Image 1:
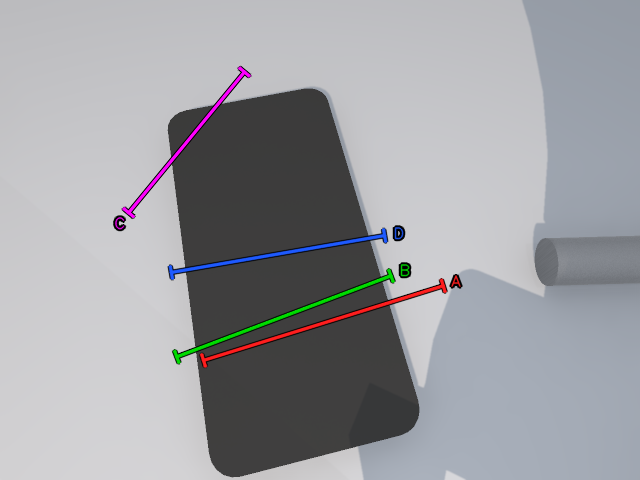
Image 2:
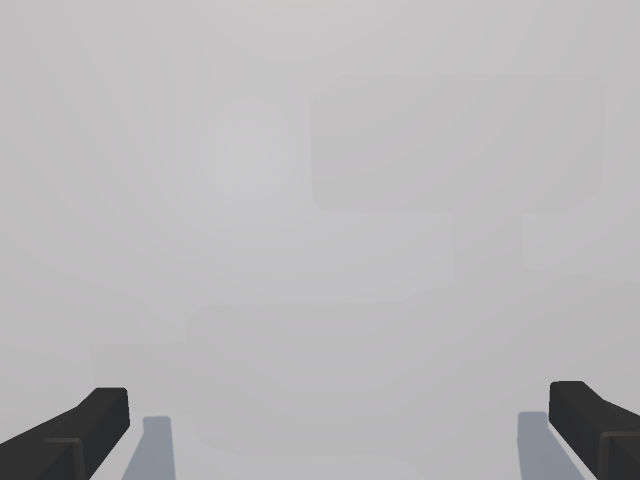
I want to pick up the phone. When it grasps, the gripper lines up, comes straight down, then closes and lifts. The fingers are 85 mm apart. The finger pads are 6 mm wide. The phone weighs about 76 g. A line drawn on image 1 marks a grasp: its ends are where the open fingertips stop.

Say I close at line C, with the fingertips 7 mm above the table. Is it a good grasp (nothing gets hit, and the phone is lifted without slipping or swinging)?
No
